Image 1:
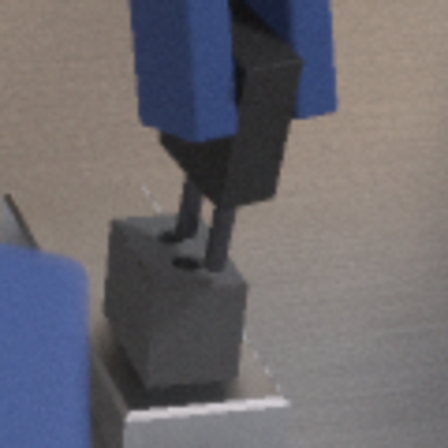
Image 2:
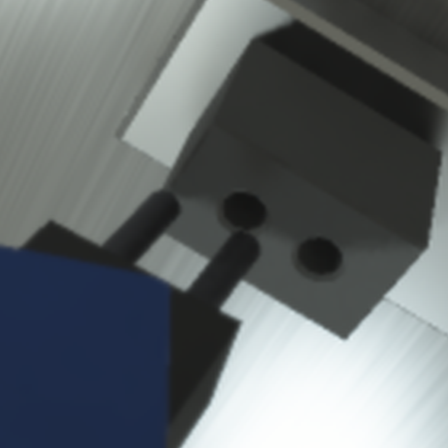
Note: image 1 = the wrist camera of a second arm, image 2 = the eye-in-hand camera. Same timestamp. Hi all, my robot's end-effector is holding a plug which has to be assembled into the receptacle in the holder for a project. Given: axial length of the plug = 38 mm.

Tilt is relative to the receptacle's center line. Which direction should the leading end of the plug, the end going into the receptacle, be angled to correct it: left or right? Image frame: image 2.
left

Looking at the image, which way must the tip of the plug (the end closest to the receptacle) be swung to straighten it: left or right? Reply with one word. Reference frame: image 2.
left

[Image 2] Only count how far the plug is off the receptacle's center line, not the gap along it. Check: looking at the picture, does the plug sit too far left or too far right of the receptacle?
Too far left

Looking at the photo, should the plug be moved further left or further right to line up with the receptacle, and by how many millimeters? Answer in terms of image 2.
Further right, 7 mm

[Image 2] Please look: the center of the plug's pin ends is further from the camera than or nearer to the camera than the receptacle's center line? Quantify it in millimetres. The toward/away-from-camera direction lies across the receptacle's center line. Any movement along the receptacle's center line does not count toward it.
1 mm nearer

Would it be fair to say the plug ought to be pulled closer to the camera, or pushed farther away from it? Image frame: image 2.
pushed

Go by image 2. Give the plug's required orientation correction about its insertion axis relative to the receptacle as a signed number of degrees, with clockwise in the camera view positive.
13°

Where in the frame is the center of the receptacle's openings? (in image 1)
(177, 248)

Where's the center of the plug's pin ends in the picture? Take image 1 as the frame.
(199, 249)

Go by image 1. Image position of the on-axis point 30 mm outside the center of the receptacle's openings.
(196, 60)

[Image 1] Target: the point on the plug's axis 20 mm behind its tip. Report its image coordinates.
(221, 136)

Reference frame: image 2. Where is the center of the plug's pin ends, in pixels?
(204, 225)

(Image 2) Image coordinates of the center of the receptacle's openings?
(281, 236)

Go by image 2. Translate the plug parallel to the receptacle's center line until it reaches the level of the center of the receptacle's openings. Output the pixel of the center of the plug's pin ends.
(213, 204)

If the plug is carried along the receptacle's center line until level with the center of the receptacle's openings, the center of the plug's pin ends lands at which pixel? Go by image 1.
(197, 270)

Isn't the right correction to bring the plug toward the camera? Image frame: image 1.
No
